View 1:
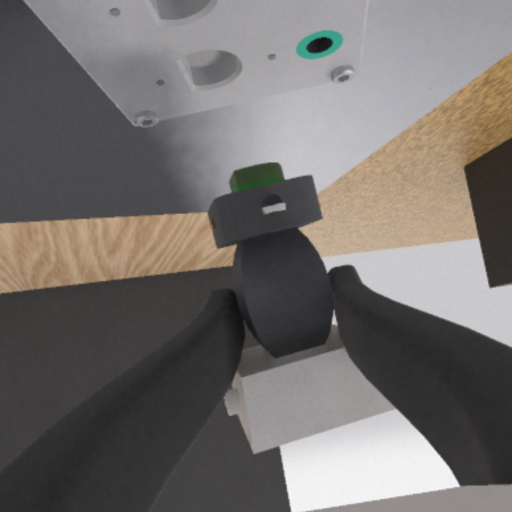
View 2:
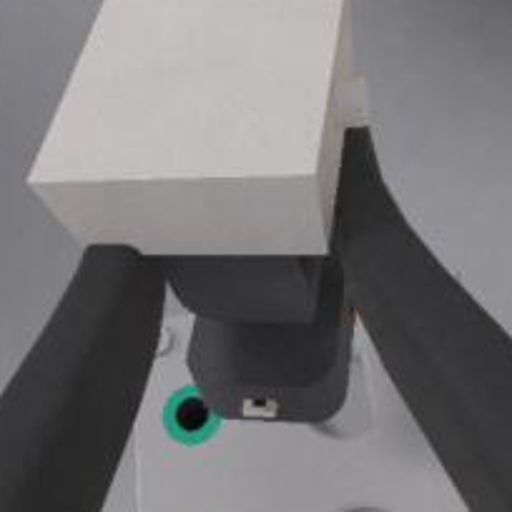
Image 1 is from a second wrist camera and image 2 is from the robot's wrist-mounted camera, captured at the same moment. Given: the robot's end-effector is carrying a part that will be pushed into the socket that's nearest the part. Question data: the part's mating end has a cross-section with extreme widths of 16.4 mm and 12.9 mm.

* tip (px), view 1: [248, 171]
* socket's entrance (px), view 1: [206, 71]
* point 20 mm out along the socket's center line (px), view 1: [219, 146]
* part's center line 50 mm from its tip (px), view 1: [297, 362]
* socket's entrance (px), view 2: [342, 391]
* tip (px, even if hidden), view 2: [292, 340]
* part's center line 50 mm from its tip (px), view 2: [221, 135]
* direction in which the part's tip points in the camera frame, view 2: [0.25, 0.74, 0.62]
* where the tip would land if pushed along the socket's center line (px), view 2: [310, 398]
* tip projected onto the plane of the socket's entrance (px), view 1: [229, 65]

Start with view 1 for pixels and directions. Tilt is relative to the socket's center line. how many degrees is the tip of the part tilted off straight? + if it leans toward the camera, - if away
+11°

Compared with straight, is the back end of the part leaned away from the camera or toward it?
Away from the camera

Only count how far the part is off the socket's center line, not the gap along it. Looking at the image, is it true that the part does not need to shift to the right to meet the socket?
Yes

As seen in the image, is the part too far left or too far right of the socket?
Too far right

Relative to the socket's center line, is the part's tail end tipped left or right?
right

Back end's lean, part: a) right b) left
a

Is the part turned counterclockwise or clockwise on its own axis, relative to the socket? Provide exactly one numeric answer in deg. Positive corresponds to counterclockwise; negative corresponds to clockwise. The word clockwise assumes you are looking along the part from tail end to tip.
-14

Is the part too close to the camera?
Yes.

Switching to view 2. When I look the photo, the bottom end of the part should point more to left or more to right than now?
left

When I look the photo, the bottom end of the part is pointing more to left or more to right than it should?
right

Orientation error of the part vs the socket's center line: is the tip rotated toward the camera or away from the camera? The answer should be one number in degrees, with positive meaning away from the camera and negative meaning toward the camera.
-12

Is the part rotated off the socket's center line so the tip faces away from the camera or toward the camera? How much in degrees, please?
toward, 12°
